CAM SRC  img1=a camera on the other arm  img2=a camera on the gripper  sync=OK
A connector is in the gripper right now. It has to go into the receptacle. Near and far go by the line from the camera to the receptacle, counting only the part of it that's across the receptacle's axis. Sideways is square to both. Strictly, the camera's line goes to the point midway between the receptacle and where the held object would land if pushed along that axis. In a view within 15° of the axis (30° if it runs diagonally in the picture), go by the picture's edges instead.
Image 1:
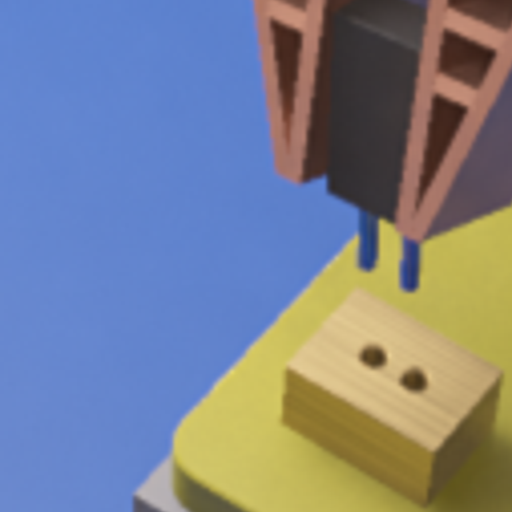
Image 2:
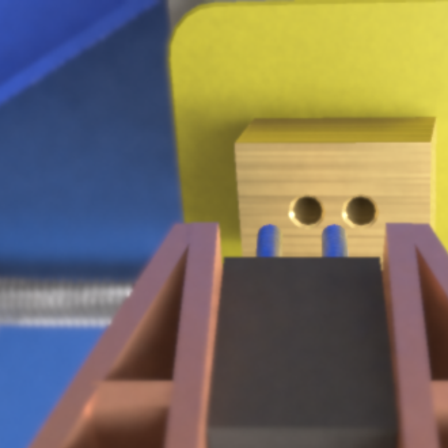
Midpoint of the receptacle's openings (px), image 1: (395, 367)
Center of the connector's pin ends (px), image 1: (388, 275)
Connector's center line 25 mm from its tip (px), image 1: (399, 60)
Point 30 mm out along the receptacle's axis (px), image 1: (420, 170)
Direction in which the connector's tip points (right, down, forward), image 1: [-0.03, 0.76, 0.65]
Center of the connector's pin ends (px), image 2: (302, 235)
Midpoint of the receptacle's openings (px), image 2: (333, 211)
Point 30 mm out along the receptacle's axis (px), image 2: (279, 342)
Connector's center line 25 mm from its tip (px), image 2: (302, 424)
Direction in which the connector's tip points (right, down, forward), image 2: [0.00, -0.59, 0.81]
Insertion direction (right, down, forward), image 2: [0.15, -0.46, 0.87]
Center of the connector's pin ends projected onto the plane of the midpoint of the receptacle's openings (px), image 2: (332, 170)
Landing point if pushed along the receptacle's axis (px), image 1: (373, 392)
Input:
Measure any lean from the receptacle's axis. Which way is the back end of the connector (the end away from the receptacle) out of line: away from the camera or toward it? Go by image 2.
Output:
Away from the camera
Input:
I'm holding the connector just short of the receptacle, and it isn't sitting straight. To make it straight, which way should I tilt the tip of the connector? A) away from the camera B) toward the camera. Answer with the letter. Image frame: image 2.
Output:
A
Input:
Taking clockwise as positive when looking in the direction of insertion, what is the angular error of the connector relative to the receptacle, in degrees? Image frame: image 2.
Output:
3°
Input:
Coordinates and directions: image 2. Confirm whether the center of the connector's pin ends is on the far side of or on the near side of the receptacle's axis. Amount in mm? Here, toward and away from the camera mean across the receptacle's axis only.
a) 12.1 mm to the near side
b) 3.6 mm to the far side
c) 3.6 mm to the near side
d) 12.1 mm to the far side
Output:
c
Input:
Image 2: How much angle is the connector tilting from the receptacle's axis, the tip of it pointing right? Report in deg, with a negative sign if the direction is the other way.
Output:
-11
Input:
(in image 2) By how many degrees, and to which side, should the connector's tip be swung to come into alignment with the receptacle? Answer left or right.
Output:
11 degrees, right
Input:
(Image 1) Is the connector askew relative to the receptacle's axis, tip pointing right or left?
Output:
Right
